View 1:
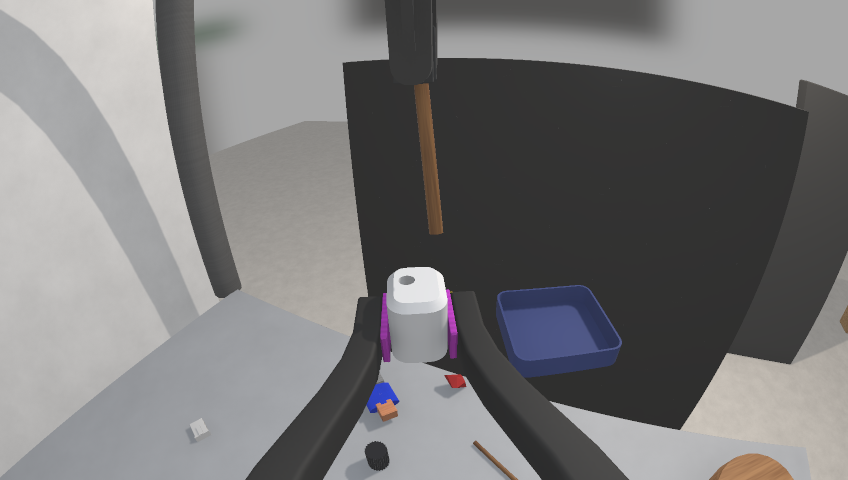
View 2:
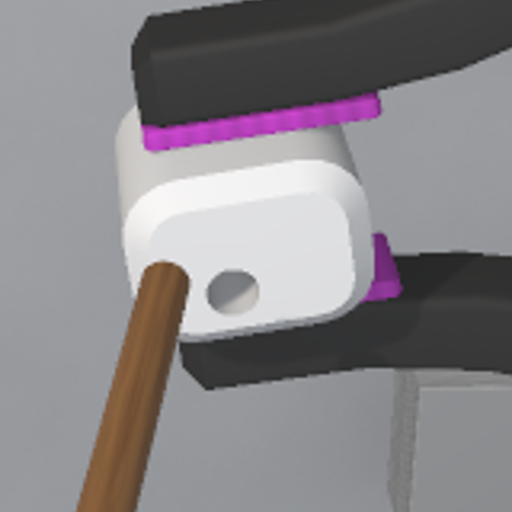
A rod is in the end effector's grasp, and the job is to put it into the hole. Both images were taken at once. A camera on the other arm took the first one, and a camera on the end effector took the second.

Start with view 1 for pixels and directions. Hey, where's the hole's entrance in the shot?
(406, 280)
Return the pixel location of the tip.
(436, 232)
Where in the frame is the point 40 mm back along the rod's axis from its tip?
(422, 93)
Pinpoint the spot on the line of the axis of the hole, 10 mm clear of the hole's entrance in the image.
(404, 250)
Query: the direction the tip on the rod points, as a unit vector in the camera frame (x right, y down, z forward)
[0.10, 0.96, 0.27]
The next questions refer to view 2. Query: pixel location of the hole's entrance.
(233, 293)
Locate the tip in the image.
(165, 281)
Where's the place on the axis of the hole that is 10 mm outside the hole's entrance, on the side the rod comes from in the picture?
(243, 351)
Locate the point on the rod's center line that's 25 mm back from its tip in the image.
(114, 480)
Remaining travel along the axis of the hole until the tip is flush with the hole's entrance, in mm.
12.3 mm
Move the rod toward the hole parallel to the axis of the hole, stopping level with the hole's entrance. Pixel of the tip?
(157, 212)
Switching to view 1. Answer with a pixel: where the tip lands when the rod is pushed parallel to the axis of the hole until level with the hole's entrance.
(437, 268)
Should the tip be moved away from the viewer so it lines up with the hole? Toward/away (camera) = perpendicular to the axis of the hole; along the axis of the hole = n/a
no
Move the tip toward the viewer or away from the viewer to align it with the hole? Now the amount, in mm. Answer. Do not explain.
toward, 5.7 mm
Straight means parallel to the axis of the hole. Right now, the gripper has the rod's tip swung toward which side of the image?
Right
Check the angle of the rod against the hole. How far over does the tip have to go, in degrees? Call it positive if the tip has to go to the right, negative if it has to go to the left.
-4°
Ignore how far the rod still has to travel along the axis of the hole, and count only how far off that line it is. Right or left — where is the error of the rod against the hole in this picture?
Right
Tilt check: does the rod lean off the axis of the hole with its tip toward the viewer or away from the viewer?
toward
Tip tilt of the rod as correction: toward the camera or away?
As correction, the tip should be tilted 13° away from the camera.
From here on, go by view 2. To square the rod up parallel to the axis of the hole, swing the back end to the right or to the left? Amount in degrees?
right, 13 deg
